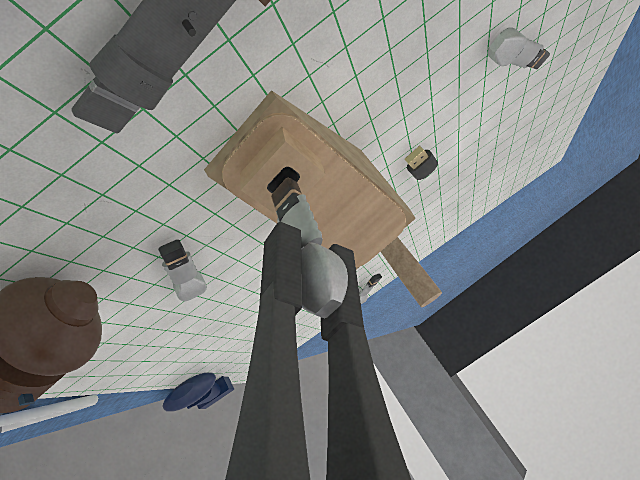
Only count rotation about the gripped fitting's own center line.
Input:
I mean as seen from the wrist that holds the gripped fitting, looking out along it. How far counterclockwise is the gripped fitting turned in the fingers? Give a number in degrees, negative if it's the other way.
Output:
-11.8

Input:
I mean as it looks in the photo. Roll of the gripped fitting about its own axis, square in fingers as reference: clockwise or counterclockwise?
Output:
Clockwise
